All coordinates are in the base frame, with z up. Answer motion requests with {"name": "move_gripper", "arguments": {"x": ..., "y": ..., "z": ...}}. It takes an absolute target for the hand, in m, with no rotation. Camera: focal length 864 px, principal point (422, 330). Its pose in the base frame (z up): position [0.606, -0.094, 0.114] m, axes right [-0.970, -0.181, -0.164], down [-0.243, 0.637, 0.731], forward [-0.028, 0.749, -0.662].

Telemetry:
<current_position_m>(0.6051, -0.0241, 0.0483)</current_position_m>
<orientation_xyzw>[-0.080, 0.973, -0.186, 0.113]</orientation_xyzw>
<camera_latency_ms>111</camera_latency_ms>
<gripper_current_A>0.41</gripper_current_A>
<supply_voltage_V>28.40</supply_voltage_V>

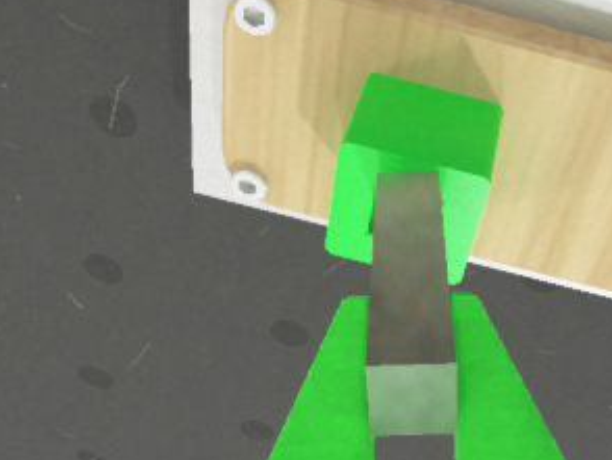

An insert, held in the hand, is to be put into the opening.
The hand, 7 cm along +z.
{"name": "move_gripper", "arguments": {"x": 0.6051, "y": -0.0241, "z": 0.1183}}
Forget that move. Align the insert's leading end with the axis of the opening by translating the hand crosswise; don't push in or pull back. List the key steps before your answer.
Now at (0.6051, -0.0241, 0.0483)
Move by (0.0003, 0.0053, 0.0000)
x: 0.6051 + 0.0003 = 0.6054
y: -0.0241 + 0.0053 = -0.0188
z: 0.0483 + 0.0000 = 0.0483
Answer: {"name": "move_gripper", "arguments": {"x": 0.6054, "y": -0.0188, "z": 0.0483}}
